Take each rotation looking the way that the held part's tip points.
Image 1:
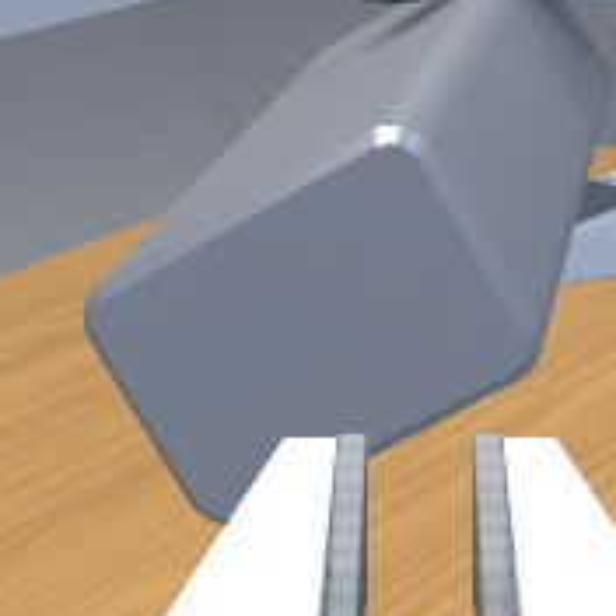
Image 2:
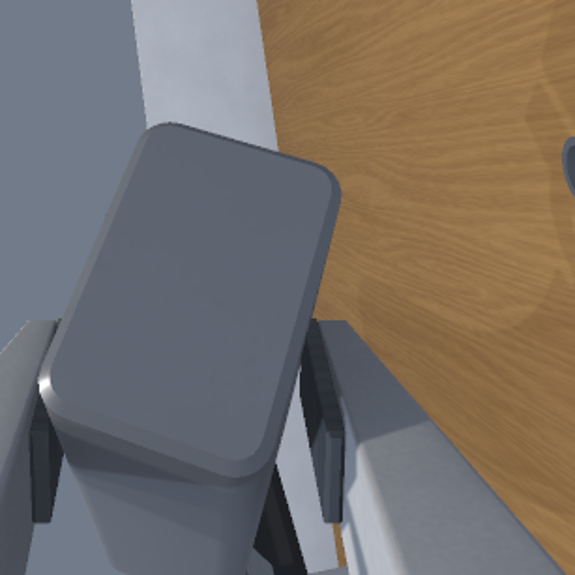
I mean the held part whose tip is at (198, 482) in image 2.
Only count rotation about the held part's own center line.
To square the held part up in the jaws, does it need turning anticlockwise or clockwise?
anticlockwise
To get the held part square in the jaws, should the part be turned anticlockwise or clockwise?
anticlockwise
